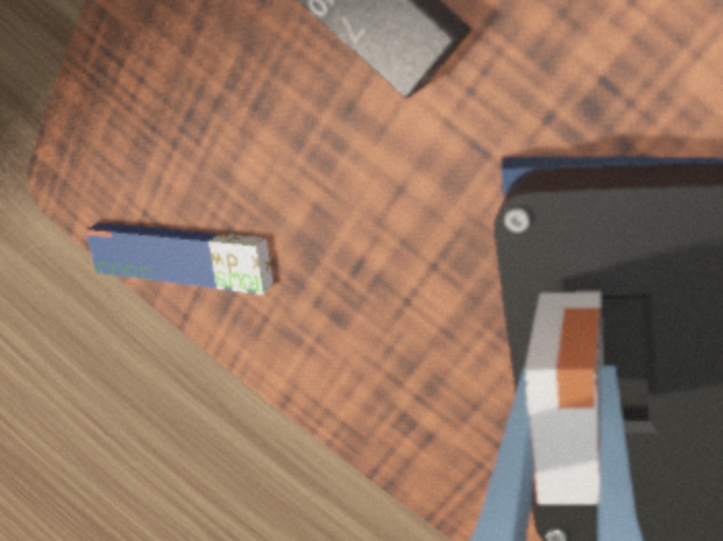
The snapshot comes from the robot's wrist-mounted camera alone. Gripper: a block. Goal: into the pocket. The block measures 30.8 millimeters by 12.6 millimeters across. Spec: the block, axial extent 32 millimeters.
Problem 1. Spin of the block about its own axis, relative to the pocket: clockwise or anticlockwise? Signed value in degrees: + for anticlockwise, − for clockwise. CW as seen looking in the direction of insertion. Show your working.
Across its leading end, its midline runs from (544, 356) to (603, 355)
Matched to the pocket, that would run from (545, 357) to (603, 354)
So it's rolled about 2° clockwise
=> -2
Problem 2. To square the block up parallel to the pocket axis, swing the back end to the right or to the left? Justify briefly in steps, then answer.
Leading end at (574, 356)
30 mm back along its center line: (565, 436)
If it were straight, that would be at (558, 437)
The difference has a component of 6.8 px to the right
At about 5.3 px/mm, that's 6.8 / 5.3 = 1.3 mm
Its back end leans asin(1.3 / 30) = 2° that way, so its leading end points to the left
=> Left
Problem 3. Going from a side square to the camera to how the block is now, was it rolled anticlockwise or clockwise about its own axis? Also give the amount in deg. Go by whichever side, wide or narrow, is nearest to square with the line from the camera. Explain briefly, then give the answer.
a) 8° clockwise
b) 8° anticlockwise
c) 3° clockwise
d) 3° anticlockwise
Across its leading end, its midline runs from (544, 356) to (603, 355)
Square to the camera, that would run from (544, 352) to (603, 359)
So it's rolled about 8° anticlockwise
=> b
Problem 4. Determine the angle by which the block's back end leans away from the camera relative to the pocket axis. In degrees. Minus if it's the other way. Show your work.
If it were straight, the block would be seen about 31° from end-on
It's seen about 30° from end-on
Its back end leans 31 - 30 = 1° nearer to the camera, so its leading end points further from the camera
=> -1
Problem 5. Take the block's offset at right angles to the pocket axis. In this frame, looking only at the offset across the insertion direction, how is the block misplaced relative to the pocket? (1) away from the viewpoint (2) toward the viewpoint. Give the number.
2
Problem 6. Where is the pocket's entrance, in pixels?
(615, 367)
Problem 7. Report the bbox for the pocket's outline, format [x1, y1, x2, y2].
[578, 302, 649, 426]
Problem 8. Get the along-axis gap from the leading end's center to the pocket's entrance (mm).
4.1 mm
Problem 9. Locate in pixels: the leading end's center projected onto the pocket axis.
(614, 377)
